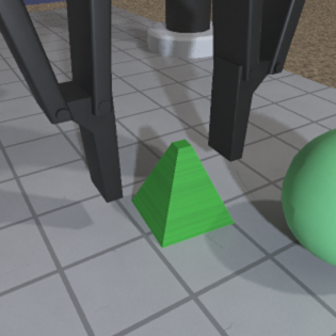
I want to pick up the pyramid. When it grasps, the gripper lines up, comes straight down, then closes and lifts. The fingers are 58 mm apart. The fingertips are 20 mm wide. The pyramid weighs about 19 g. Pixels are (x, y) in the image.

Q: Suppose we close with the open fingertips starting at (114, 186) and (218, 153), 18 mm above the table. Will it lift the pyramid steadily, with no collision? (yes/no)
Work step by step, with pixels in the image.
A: Way in: clear.
The fingers overlap it by 20 mm from their tips.
Width at the pads: 22 mm
Once gripped, the pads press on it about 25° from head-on.
Weight: about 19 g
Center of mass: (181, 192), 7 mm horizontally from the middle of where it's gripped
The pads can hold that.
Answer: yes
